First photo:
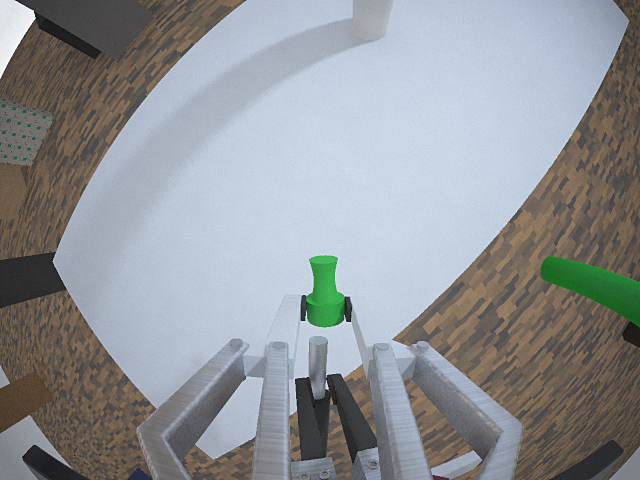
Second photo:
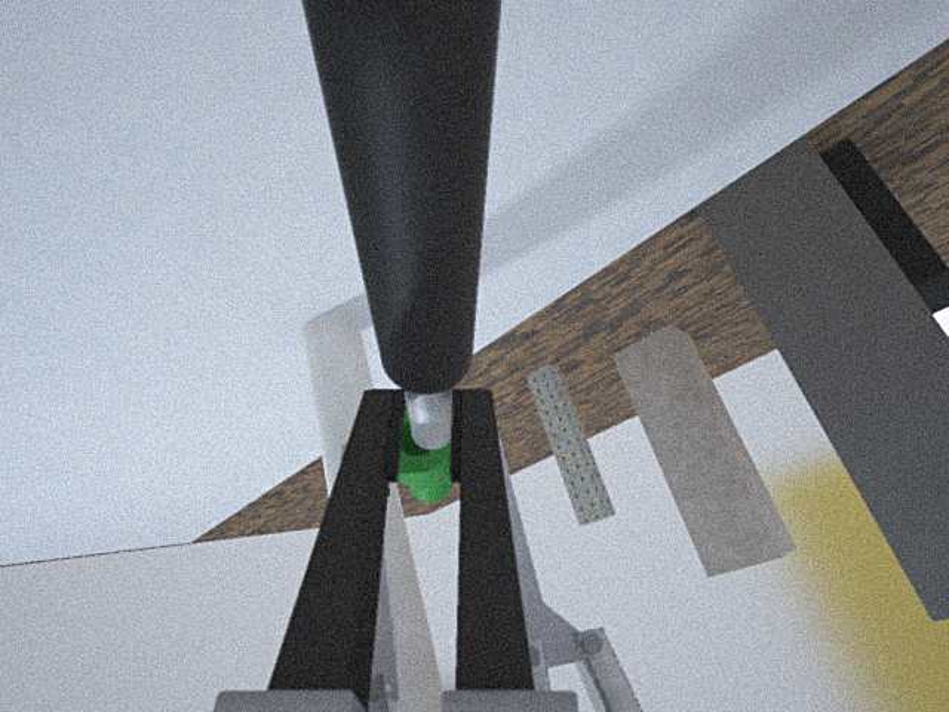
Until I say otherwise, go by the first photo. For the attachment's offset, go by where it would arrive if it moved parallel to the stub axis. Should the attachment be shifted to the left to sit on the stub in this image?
Yes
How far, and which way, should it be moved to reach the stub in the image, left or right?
3.7 mm left
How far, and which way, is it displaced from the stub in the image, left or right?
3.7 mm right
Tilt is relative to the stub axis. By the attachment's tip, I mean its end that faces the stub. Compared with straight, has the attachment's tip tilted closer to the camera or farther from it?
Farther from the camera.
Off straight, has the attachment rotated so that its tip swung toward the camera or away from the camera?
Away from the camera
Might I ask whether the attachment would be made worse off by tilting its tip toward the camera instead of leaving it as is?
No
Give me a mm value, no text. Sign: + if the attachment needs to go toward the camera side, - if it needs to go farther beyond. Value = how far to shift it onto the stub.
3.5
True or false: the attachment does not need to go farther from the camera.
True
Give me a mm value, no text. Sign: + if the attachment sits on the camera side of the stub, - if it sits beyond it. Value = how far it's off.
-3.5
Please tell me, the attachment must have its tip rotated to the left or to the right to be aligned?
To the left.
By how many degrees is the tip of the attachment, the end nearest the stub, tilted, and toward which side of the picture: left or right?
4.2° to the right
